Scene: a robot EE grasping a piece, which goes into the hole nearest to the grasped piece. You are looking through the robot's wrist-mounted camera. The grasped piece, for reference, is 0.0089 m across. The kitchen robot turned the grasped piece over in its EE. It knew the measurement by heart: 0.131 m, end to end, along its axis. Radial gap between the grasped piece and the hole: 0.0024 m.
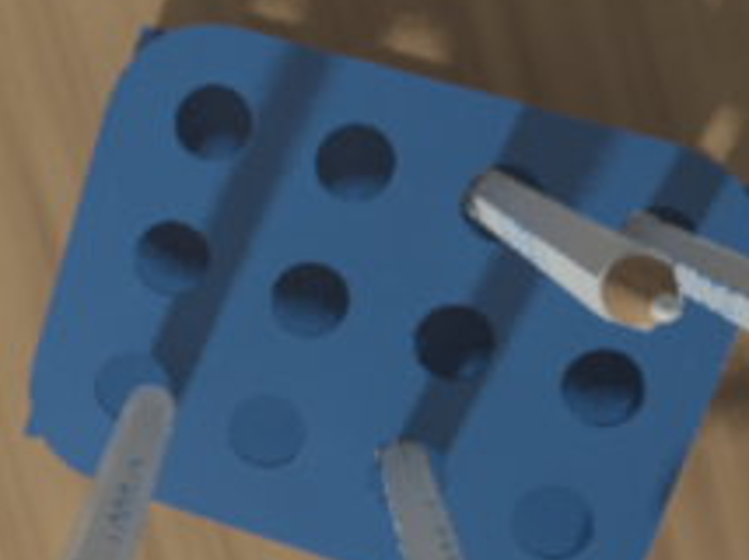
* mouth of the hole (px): x=131, y=387
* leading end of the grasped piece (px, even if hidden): x=151, y=407
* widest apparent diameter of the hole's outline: 75 px
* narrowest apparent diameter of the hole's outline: 71 px
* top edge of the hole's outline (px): x=132, y=351
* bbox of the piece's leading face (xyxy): [132, 389, 170, 425]
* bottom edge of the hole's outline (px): x=131, y=423

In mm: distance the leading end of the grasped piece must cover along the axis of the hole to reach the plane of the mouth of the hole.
Unclear when looking along the axis: about 0 to 12 mm. A side view would settle it.
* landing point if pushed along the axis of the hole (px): x=151, y=406

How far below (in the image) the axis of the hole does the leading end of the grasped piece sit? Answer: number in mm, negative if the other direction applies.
3.2

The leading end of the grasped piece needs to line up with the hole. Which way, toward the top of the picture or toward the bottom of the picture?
up
